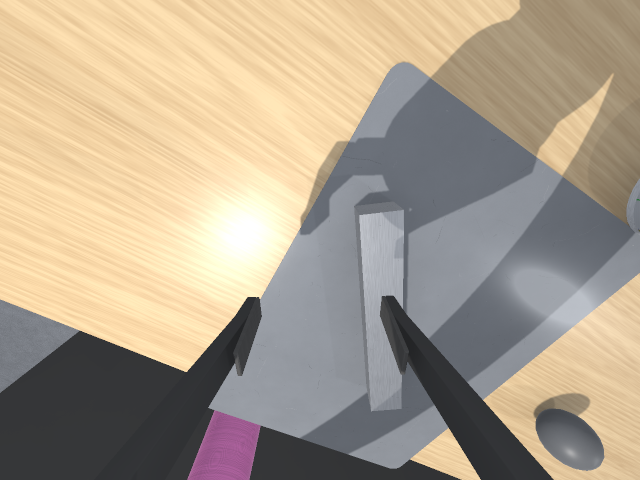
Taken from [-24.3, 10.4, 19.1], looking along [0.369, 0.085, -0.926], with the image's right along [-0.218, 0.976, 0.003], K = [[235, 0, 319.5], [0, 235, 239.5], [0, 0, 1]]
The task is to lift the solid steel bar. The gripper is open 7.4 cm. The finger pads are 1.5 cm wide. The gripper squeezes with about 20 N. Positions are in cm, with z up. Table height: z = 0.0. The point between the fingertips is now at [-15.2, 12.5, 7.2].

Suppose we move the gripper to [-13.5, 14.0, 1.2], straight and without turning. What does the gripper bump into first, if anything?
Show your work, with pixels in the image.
Path of the gripper's tip: [320, 306] to [332, 281]
Height above the table: 7.2 cm to 1.2 cm
After 4.9 cm, a finger hits the solid steel bar at [378, 277].
Answer: The solid steel bar
